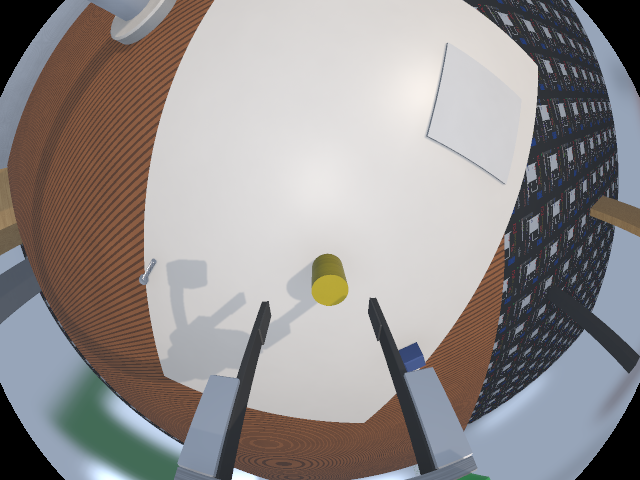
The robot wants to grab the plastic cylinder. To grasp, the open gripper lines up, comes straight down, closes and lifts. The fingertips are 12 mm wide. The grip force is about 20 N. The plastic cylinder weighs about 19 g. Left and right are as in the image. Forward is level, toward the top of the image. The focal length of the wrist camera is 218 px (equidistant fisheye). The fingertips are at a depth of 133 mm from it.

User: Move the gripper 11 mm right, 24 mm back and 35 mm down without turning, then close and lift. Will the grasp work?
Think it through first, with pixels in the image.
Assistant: Open fingertips: (293, 306) and (369, 303)
Their height above the table: 25 mm
Way in: clear.
Between the pads: nothing. They close 3 mm to the side of it.
Answer: No.
